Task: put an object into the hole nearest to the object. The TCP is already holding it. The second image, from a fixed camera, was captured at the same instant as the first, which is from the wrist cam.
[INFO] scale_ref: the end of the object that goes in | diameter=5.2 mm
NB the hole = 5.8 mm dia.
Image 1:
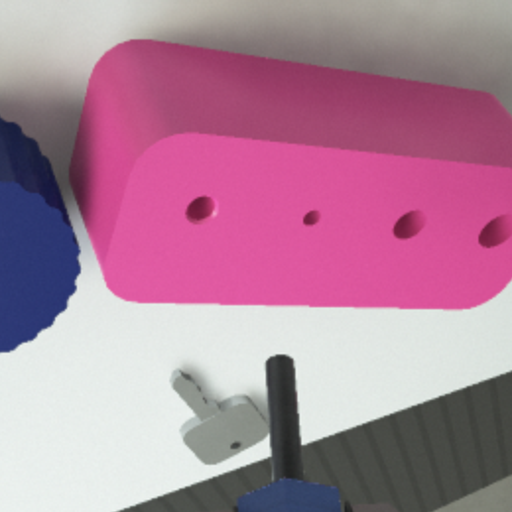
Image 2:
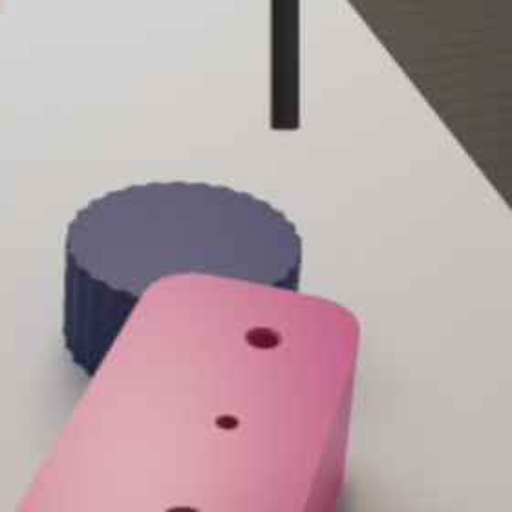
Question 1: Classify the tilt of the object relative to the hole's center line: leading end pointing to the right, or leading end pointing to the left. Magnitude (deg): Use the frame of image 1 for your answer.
17° right
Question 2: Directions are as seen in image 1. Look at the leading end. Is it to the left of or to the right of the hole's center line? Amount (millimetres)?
1 mm right
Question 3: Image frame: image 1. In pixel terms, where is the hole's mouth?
(202, 210)
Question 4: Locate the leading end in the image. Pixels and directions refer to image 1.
(279, 363)
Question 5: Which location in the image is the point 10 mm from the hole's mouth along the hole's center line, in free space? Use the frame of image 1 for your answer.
(217, 242)
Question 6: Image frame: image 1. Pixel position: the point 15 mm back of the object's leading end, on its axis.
(285, 435)
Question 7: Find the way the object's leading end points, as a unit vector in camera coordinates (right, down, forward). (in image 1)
[-0.02, -0.85, 0.53]
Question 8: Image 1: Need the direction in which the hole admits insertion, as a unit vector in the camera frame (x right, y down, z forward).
[-0.31, -0.78, 0.54]
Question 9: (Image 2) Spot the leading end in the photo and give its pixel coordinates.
(284, 128)
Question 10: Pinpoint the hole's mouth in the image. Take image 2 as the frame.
(263, 338)
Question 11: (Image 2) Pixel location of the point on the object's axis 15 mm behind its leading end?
(284, 41)
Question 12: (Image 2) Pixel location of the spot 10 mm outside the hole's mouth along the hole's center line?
(267, 291)
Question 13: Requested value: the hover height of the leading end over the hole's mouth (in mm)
43
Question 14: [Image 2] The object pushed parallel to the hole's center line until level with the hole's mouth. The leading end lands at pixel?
(265, 340)
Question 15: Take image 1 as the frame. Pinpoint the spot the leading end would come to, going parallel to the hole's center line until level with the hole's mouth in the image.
(205, 208)
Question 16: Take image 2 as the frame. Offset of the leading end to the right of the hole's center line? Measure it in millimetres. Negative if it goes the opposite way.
0
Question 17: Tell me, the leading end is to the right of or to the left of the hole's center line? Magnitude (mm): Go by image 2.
0 mm
